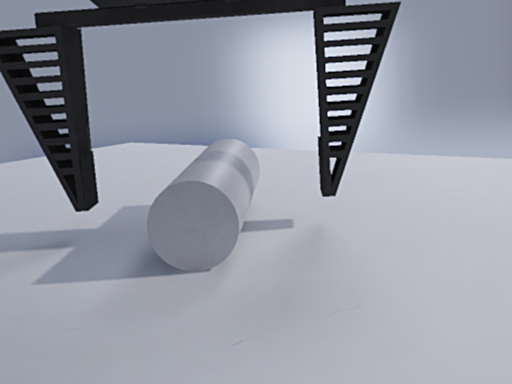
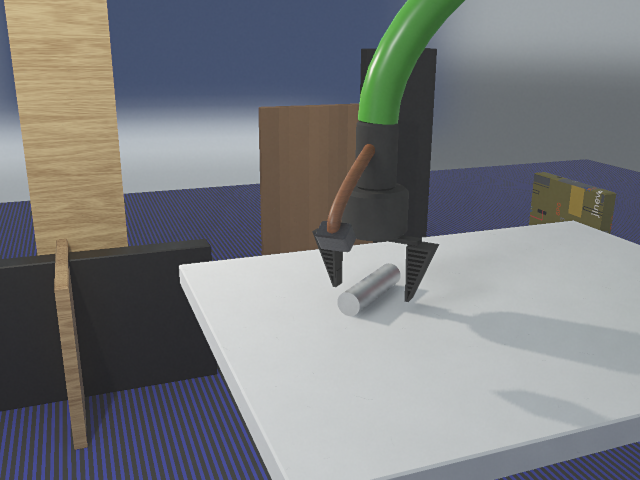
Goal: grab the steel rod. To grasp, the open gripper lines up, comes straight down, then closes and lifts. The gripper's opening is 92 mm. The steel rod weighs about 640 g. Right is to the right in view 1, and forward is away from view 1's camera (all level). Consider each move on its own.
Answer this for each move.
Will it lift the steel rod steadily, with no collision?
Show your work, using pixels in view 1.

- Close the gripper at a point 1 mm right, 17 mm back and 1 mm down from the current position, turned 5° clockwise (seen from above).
Open fingertips: [91, 214] and [328, 204]
Their height above the table: 11 mm
Way in: clear.
The fingers overlap it by 19 mm from their tips.
Width at the pads: 30 mm
Once gripped, the pads press on it head-on.
Weight: about 640 g
Center of mass: [214, 192], 14 mm horizontally from the middle of where it's gripped
The pads can hold that.
Answer: Yes

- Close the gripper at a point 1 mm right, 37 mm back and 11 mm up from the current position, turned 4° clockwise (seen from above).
Open fingertips: [73, 195] and [331, 182]
Their height above the table: 22 mm
Way in: clear.
The fingers overlap it by 7 mm from their tips.
They meet a corner or a slope.
That's too steep for friction to hold.
Answer: No

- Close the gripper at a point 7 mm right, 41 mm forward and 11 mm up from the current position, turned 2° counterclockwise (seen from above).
Open fingertips: [126, 164] and [328, 150]
Their height above the table: 23 mm
Way in: clear.
The fingers overlap it by 7 mm from their tips.
They meet a corner or a slope.
That's too steep for friction to hold.
Answer: No

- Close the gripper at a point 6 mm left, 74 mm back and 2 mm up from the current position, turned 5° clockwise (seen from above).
Open fingertips: [26, 246] and [320, 235]
Their height above the table: 14 mm
Way in: clear.
Between the pads: nothing. They close 3 mm to the side of it.
Answer: No

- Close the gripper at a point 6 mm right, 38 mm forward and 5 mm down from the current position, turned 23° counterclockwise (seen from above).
Open fingertips: [126, 206] and [318, 181]
Their height above the table: 7 mm
Way in: clear.
The fingers overlap it by 23 mm from their tips.
Width at the pads: 39 mm
Once gripped, the pads press on it about 15° from head-on.
Weight: about 640 g
Center of mass: [214, 192], 41 mm horizontally from the middle of where it's gripped
That's more twist than the pads can resist.
Answer: No

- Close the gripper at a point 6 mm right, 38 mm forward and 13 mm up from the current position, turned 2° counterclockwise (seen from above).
Open fingertips: [121, 161] and [325, 147]
Their height above the table: 25 mm
Way in: clear.
The fingers overlap it by 5 mm from their tips.
They meet a corner or a slope.
That's too steep for friction to hold.
Answer: No
